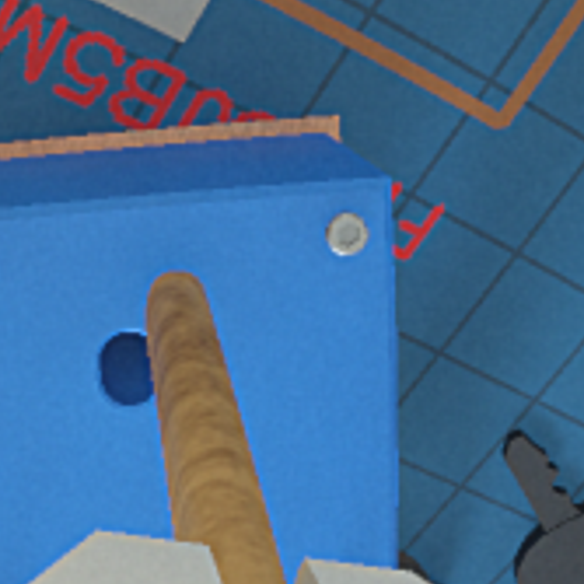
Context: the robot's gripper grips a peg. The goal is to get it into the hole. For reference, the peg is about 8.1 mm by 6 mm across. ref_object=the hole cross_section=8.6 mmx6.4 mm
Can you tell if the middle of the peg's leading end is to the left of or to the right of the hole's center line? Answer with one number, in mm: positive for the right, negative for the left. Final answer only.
6.0
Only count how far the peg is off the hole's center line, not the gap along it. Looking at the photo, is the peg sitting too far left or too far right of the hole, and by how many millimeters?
Too far right, 6.0 mm
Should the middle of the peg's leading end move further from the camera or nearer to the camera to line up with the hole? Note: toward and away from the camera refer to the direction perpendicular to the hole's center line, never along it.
further
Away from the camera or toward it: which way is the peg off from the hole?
toward
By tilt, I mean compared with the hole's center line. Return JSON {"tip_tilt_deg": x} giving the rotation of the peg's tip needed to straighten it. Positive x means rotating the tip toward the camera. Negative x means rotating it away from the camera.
{"tip_tilt_deg": -4.3}
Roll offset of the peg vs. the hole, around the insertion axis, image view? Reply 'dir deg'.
cw 13.7
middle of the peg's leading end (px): [175, 306]
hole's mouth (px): [129, 370]
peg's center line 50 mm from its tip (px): [222, 539]
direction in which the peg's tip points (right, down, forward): [0.08, -0.40, 0.92]
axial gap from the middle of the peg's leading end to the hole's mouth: 6.1 mm
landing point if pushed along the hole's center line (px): [171, 293]
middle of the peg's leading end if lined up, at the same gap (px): [132, 387]
